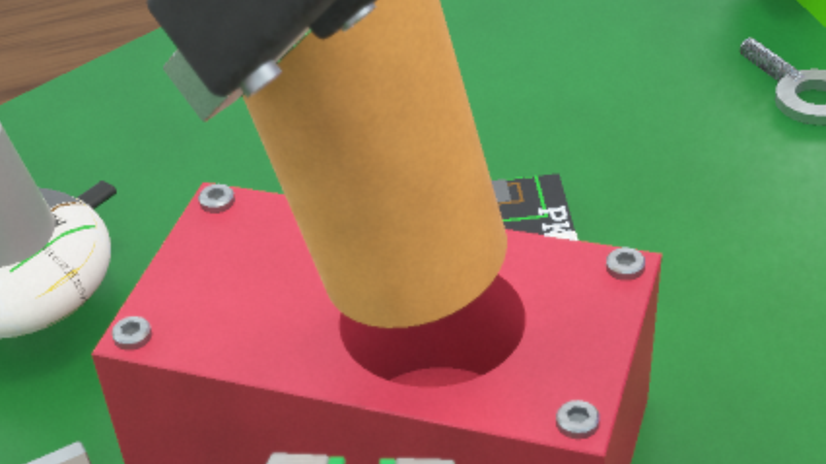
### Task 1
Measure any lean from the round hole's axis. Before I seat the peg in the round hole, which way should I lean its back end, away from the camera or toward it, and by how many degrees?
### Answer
Away from the camera, by 2 degrees.
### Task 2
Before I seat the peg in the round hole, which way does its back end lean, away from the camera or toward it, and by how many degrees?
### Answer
Toward the camera, by 2 degrees.
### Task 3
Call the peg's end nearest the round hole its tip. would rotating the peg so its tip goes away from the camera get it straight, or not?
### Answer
no
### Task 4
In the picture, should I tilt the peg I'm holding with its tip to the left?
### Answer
Yes
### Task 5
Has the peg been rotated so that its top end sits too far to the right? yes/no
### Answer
no
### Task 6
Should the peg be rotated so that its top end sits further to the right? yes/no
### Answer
yes
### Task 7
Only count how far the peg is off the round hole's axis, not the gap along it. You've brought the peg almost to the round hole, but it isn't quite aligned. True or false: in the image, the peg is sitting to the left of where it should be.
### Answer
True
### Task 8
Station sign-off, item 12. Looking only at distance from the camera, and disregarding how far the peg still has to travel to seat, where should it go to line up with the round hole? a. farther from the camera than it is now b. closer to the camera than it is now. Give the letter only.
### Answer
a
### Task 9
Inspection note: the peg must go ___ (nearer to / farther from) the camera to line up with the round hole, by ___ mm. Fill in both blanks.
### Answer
Farther from, 4 mm
